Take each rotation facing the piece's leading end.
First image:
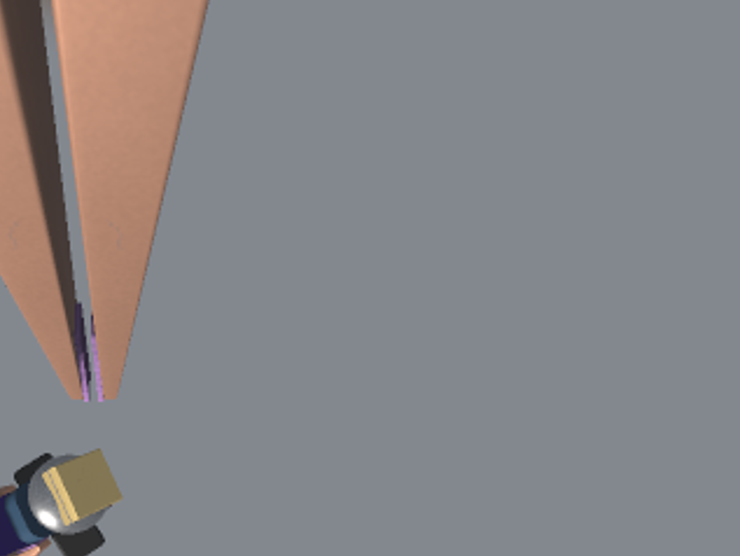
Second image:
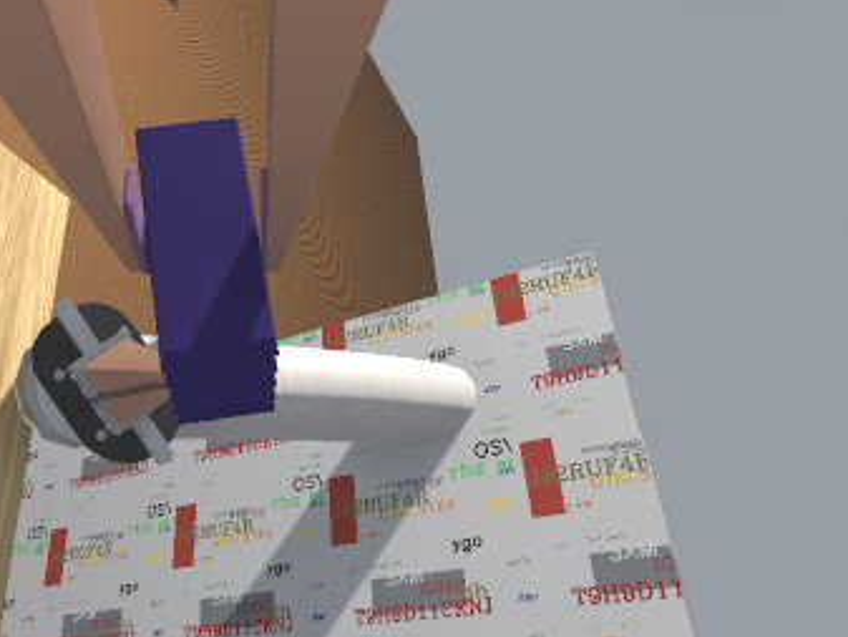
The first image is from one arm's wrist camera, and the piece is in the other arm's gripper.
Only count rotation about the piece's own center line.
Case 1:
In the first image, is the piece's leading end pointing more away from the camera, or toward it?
Toward
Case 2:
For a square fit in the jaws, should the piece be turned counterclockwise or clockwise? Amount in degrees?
Counterclockwise, 9°
